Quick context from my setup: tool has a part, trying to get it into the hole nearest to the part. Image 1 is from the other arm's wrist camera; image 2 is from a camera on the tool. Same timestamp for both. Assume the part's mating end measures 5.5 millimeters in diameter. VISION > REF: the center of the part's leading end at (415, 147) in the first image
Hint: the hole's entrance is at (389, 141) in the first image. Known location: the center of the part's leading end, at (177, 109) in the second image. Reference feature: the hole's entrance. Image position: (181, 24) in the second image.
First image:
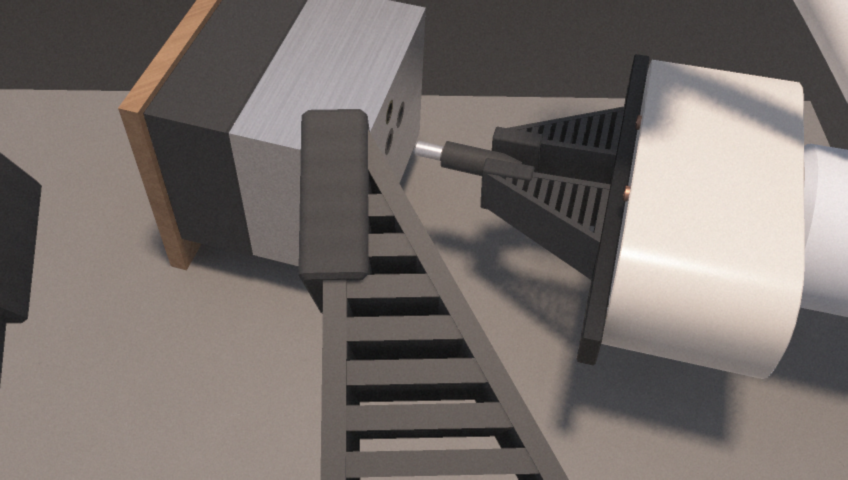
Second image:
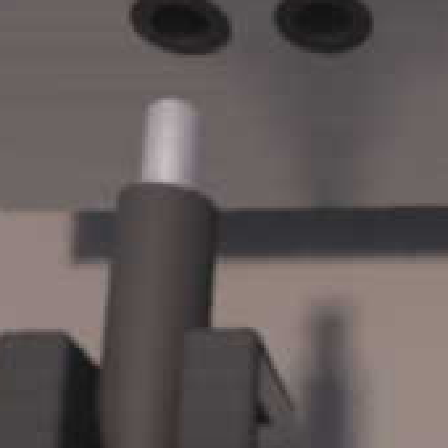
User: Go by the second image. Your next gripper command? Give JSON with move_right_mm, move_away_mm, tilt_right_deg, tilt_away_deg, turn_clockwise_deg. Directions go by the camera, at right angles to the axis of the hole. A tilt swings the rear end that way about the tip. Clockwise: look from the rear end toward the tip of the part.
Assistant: {"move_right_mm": 0.0, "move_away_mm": 0.0, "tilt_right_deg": 2, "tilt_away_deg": 1, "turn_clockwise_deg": 0}
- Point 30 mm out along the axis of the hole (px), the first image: (469, 159)
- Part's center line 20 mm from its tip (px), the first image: (468, 159)
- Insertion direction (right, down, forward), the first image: [-0.96, -0.23, 0.14]
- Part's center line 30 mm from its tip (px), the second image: (153, 391)
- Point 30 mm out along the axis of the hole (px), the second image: (168, 296)
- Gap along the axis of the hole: 9.9 mm
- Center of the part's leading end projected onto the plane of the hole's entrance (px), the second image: (180, 24)
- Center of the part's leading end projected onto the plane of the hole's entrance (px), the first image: (389, 141)
